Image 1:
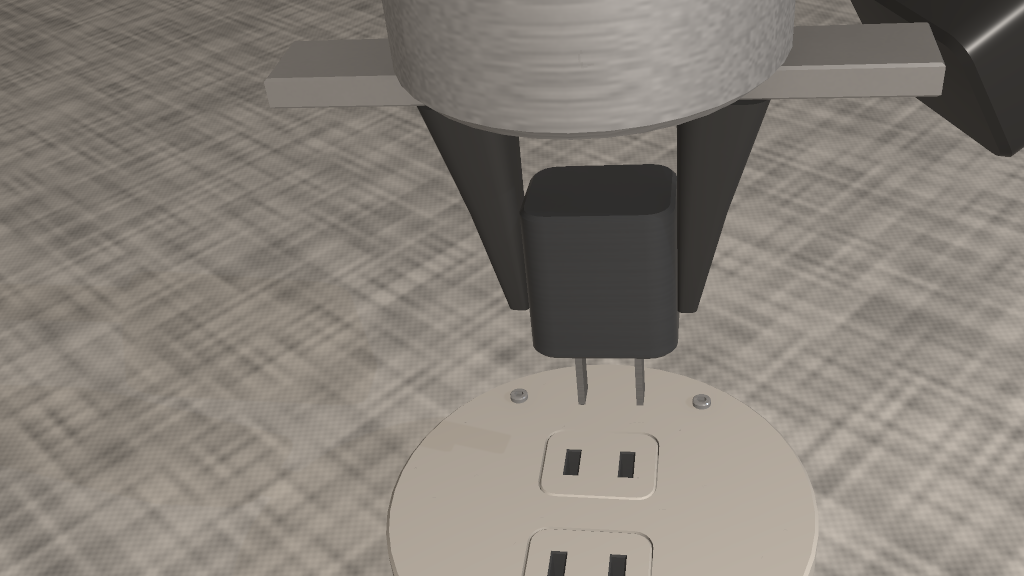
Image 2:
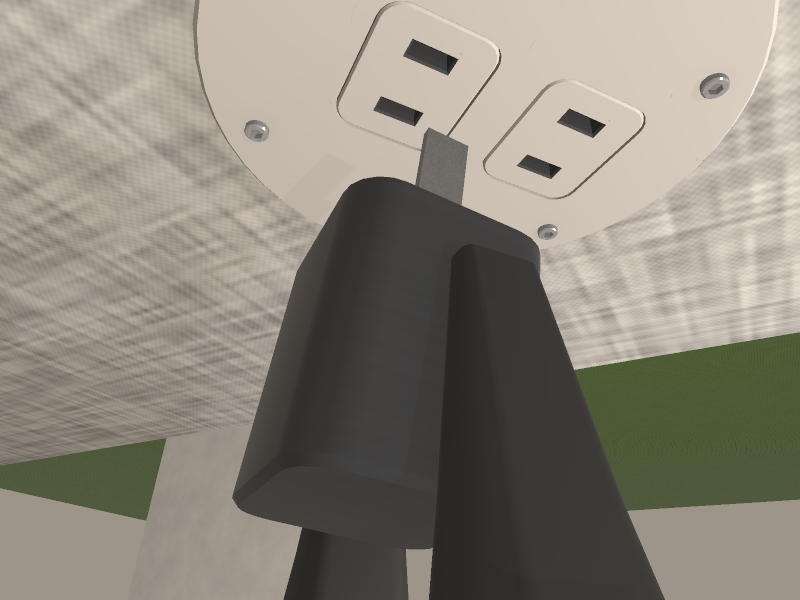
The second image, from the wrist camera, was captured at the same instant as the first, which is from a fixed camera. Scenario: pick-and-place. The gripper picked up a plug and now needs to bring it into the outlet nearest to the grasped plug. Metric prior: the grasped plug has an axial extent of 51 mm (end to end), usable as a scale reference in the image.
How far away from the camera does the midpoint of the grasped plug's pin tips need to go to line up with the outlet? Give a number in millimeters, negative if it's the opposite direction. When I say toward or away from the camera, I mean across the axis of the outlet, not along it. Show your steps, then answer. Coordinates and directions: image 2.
Image 2: tip at (426, 166), outlet at (413, 86)
Image 1: tip at (612, 397), outlet at (599, 463)
Let g be the gap along the axis, d the offset away from image 2's camera, and s the offset to the right in image 2
s ≈ 2.3 mm
In image 2 it looks 11.1 mm out along the axis: 0.64 g + 0.77 d - 0.01 s = 11.1
In image 1 it looks 14.1 mm out along the axis: 0.7 g - 0.22 d - 0.68 s = 14.1
Solving: g = 21.3 mm, d = -3.3 mm
Answer: 3.3

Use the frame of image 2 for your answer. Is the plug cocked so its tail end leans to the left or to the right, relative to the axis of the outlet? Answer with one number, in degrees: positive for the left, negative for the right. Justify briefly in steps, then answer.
Tip at (426, 166)
50 mm back along its center line: (369, 511)
If it were straight, that would be at (419, 518)
The difference has a component of 49.9 px to the left
At about 9.54 px/mm, that's 49.9 / 9.54 = 5.2 mm
Its tail end leans asin(5.2 / 50) = 6° that way, so its tip points to the right
Answer: 6

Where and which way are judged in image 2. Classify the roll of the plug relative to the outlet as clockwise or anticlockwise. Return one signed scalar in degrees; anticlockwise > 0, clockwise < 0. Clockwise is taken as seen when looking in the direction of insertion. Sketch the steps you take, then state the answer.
Across its tip, its midline runs from (407, 157) to (444, 174)
Matched to the outlet, that would run from (407, 157) to (444, 174)
So it's rolled about 0°
Answer: 0

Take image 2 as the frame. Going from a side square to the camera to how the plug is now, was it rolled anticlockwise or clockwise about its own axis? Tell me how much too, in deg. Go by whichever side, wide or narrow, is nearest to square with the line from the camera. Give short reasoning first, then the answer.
Across its tip, its midline runs from (407, 157) to (444, 174)
Square to the camera, that would run from (405, 162) to (446, 169)
So it's rolled about 20° clockwise
Answer: 20° clockwise

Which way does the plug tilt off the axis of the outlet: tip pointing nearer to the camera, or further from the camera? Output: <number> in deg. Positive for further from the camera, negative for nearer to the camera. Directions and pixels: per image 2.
2

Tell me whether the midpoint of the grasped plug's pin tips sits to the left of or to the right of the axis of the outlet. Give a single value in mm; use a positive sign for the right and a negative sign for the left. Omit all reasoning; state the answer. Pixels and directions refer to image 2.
2.3

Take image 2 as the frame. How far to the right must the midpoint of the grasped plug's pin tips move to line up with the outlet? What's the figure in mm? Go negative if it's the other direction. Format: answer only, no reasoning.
-2.3
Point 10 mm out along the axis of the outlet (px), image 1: (597, 432)
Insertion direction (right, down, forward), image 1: [0.09, 0.80, 0.59]
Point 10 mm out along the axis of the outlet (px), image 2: (412, 127)
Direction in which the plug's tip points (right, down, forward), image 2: [0.13, -0.84, 0.53]
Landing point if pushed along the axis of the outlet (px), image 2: (427, 71)
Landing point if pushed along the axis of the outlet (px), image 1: (615, 466)
